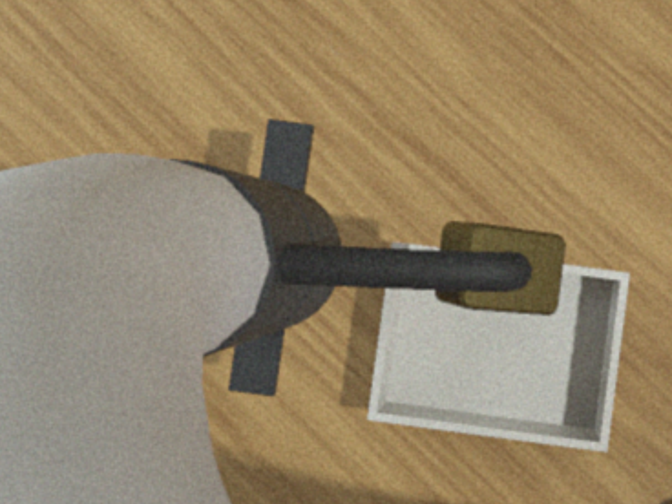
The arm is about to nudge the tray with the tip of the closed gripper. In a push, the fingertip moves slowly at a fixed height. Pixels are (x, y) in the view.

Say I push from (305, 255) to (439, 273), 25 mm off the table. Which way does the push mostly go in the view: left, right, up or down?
right

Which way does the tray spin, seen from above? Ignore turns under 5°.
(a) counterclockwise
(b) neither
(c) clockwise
c
